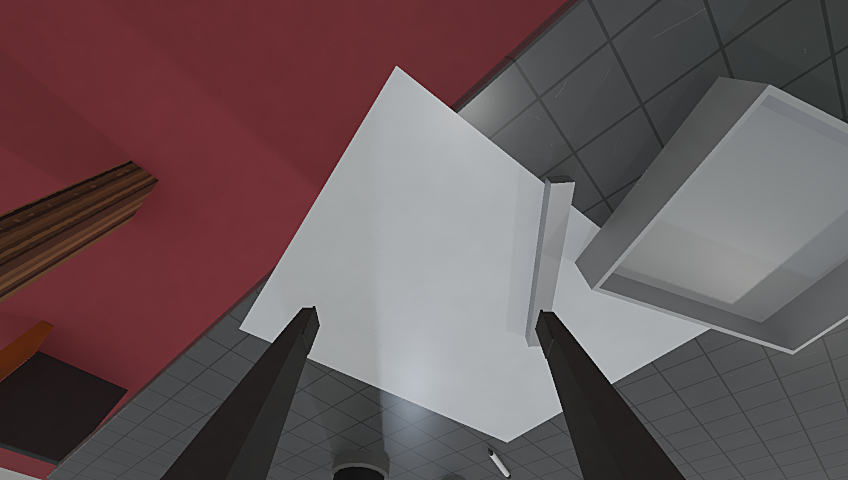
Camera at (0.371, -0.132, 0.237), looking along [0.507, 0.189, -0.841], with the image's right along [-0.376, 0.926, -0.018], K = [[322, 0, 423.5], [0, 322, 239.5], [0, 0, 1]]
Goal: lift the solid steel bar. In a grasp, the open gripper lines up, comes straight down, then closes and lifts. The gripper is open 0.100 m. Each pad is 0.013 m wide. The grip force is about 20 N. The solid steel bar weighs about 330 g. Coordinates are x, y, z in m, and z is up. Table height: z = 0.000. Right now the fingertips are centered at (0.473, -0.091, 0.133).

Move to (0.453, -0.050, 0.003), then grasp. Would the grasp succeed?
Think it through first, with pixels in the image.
Open fingertips: (422, 192) and (550, 193)
Their height above the table: 0.003 m
Way in: a finger hits the solid steel bar at (556, 191).
Answer: No.

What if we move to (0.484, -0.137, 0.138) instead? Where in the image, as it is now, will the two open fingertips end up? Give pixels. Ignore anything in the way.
(203, 311) and (434, 315)

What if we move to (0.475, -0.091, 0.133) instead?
(316, 319) and (534, 322)
